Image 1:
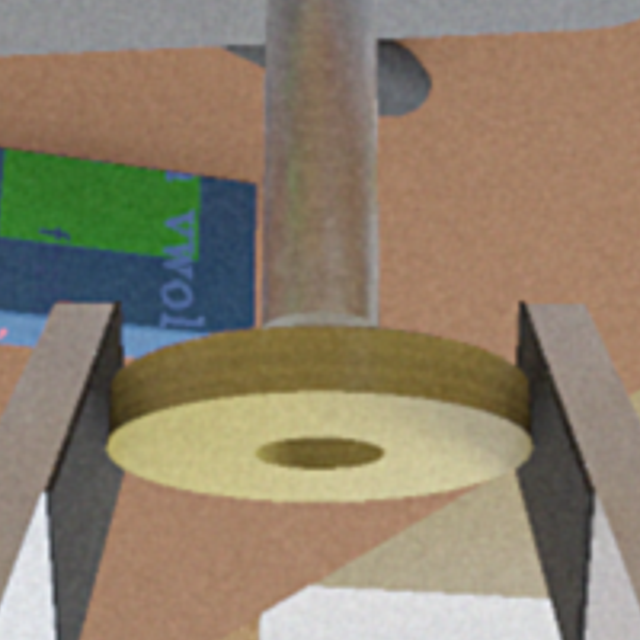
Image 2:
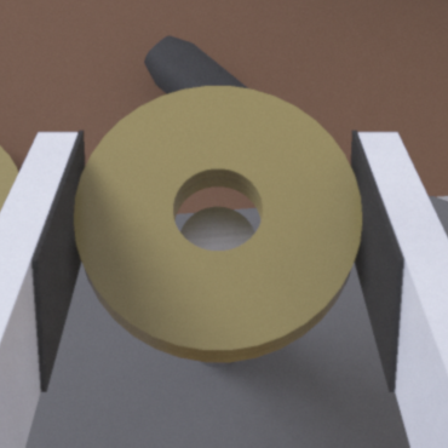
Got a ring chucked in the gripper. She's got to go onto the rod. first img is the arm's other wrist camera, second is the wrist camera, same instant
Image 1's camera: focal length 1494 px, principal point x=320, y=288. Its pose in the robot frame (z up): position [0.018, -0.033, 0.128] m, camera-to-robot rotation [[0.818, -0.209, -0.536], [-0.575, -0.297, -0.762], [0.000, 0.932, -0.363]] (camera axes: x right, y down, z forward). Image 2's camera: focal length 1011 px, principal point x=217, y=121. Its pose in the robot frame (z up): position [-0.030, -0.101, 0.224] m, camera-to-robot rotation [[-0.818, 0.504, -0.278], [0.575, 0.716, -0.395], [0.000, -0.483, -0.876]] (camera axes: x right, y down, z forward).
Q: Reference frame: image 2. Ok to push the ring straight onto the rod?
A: Yes. It's lined up and straight, so slide it straight on.
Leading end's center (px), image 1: x=319, y=393
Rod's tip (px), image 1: x=320, y=333
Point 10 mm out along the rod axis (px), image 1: x=320, y=428
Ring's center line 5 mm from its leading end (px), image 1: x=320, y=442
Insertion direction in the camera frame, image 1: [0.00, -0.93, 0.36]
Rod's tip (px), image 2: x=217, y=242
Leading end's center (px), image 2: x=217, y=226
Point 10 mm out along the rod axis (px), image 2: x=217, y=216
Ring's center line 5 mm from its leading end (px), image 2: x=217, y=212
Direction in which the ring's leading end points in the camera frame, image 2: [0.00, 0.49, 0.87]
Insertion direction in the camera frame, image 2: [0.00, 0.48, 0.88]
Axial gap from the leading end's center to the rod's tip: 6.4 mm
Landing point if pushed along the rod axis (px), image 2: x=217, y=242
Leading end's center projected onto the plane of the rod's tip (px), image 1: x=319, y=333
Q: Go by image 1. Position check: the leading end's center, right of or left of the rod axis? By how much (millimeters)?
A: Left, 0.1 mm
